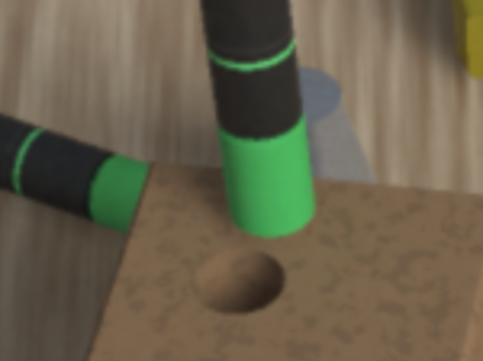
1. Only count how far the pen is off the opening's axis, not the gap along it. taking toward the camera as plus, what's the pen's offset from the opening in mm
-9.5 mm
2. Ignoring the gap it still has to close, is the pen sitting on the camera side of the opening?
No
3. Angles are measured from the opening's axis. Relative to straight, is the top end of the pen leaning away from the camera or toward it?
It leans 3 degrees away from the camera.
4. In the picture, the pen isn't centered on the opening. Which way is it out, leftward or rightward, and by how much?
Rightward, 4.7 mm
